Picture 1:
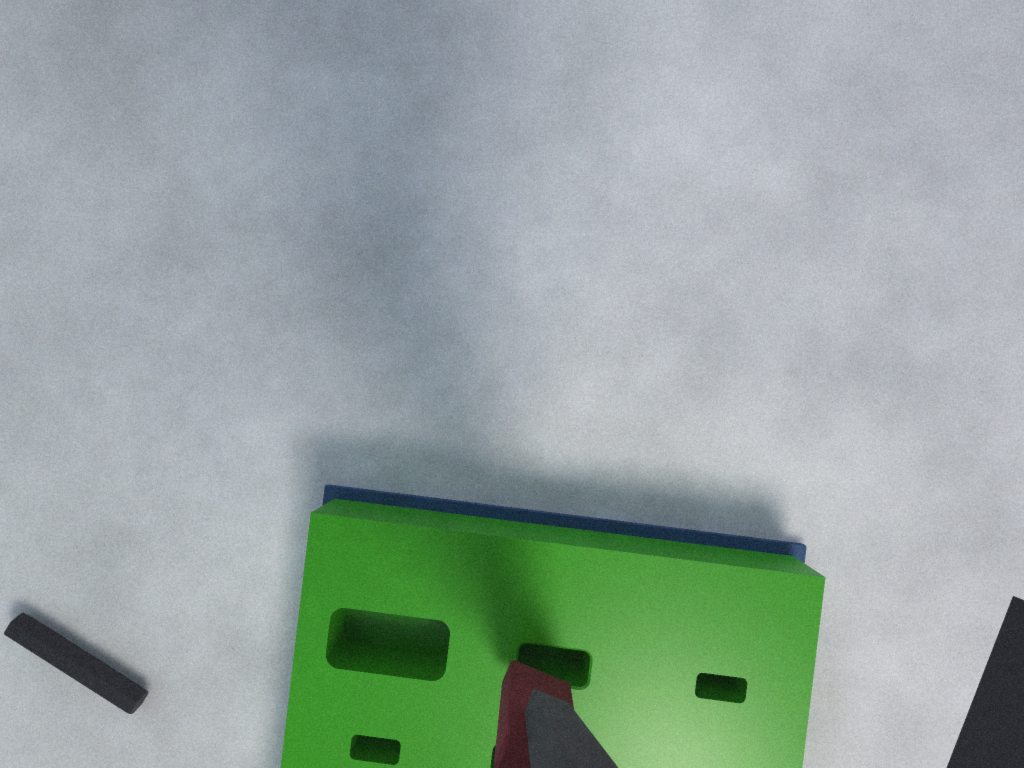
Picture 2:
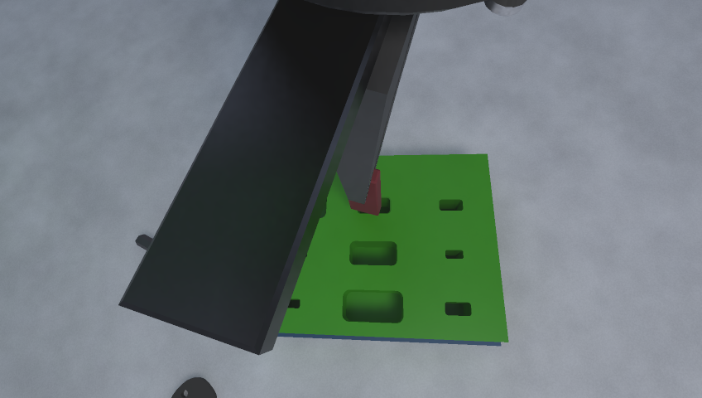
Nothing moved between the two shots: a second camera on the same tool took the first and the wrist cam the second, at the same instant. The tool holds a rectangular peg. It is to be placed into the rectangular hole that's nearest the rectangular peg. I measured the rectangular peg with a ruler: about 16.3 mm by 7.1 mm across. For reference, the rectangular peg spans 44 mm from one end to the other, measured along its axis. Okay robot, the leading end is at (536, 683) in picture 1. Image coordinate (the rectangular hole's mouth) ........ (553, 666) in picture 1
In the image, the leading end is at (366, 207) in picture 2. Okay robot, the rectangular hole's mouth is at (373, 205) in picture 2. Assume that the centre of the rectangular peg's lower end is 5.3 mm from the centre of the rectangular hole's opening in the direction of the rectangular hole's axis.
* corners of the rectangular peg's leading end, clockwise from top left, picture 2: (355, 199), (379, 206), (377, 214), (352, 208)
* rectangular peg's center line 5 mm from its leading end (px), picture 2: (365, 203)
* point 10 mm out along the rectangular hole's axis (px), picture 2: (373, 199)
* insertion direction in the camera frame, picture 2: [0.10, 0.33, 0.94]
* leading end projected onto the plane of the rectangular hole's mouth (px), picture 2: (366, 209)
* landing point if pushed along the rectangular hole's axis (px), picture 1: (536, 675)
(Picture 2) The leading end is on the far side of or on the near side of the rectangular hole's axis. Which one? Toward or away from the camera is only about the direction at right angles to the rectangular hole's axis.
near side
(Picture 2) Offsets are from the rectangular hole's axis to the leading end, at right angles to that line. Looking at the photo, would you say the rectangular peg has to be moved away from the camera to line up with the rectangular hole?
Yes
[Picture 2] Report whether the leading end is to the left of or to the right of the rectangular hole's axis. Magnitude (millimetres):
left, 4.5 mm
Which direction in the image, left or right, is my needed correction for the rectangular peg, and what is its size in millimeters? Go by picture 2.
Right, 4.5 mm
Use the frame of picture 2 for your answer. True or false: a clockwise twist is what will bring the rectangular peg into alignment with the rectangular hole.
False
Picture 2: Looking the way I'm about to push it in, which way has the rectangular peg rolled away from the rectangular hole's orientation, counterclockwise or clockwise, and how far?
Clockwise, 15°.
